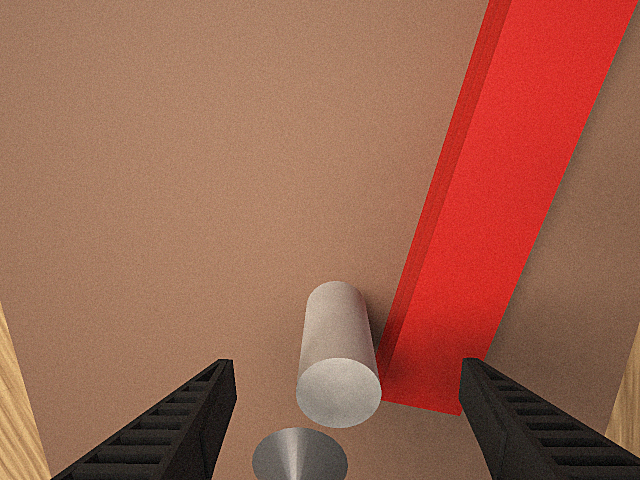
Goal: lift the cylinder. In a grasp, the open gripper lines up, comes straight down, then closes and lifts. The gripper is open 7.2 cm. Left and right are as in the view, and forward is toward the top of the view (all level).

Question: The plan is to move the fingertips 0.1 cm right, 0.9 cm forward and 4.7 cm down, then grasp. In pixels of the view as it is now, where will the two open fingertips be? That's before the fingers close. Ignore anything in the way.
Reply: (263, 289) and (430, 287)

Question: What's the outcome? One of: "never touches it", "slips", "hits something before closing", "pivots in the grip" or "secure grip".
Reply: never touches it
